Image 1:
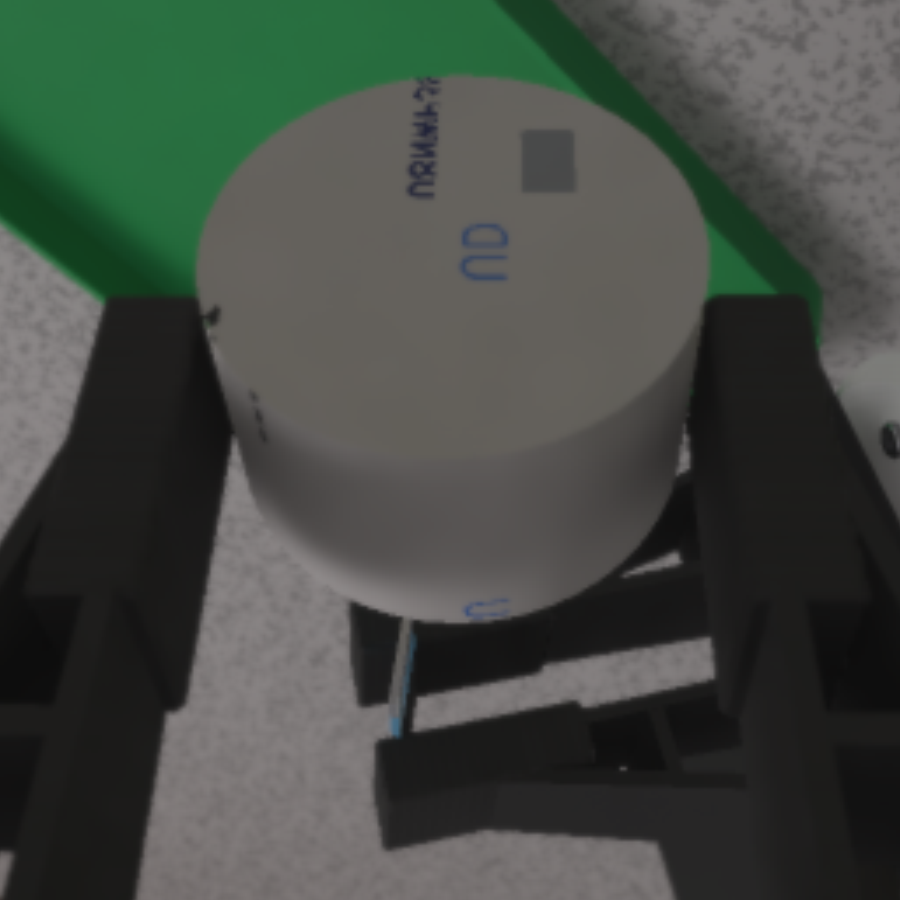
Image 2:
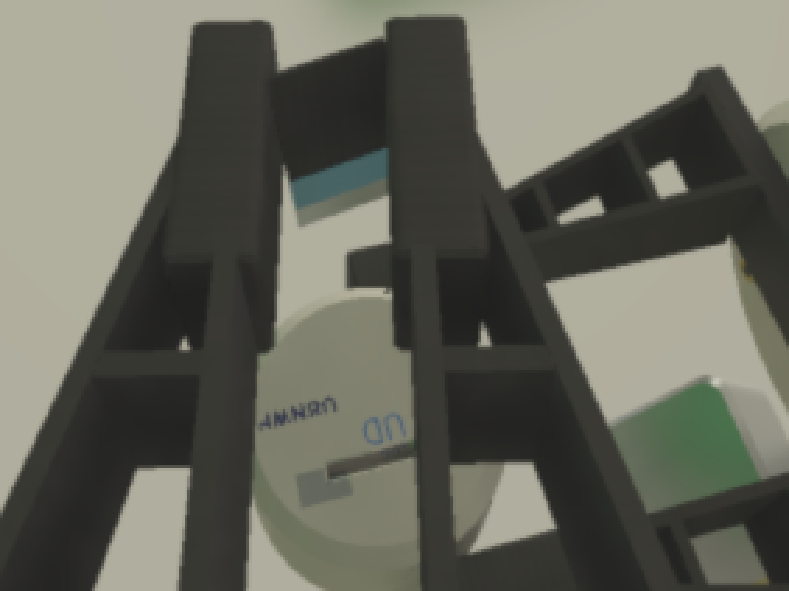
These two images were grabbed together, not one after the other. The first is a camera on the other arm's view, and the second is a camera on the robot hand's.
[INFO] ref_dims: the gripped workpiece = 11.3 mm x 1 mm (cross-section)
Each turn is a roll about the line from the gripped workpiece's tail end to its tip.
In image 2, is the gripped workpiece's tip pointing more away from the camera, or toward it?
away
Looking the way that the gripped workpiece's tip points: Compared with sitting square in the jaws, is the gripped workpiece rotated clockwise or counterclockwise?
counterclockwise
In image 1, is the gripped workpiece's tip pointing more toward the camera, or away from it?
toward
